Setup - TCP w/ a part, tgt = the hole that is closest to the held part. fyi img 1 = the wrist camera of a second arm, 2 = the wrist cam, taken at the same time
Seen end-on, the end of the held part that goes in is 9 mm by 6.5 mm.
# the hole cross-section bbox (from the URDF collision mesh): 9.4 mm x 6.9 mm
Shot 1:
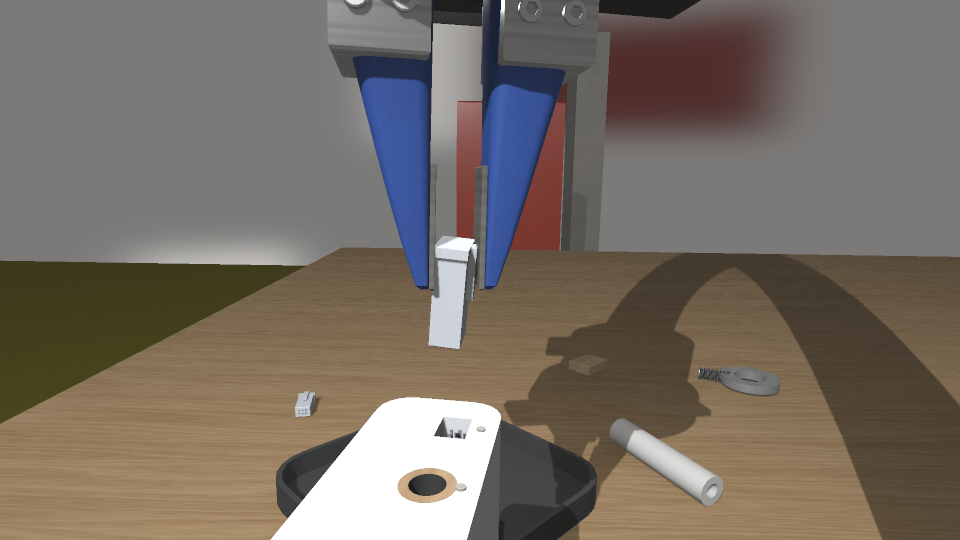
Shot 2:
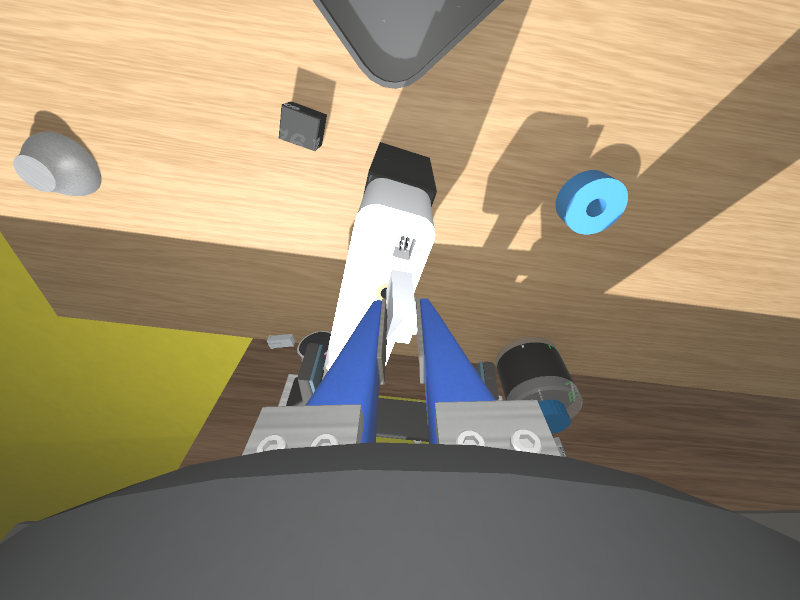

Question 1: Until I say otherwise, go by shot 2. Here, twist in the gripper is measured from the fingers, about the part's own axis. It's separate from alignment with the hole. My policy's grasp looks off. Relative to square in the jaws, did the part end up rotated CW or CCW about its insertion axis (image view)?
CW
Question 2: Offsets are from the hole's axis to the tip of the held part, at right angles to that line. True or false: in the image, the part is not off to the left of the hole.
False
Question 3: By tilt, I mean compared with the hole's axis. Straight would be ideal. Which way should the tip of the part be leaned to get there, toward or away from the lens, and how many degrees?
Away from the lens, 6°
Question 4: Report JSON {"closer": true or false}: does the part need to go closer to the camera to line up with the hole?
{"closer": true}
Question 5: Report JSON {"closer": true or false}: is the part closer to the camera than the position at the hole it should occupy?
{"closer": false}
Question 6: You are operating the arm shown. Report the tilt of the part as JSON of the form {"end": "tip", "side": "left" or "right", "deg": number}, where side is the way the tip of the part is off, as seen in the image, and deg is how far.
{"end": "tip", "side": "left", "deg": 4}
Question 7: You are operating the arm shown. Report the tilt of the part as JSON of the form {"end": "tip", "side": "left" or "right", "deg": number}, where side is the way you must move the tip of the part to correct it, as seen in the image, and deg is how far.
{"end": "tip", "side": "right", "deg": 4}
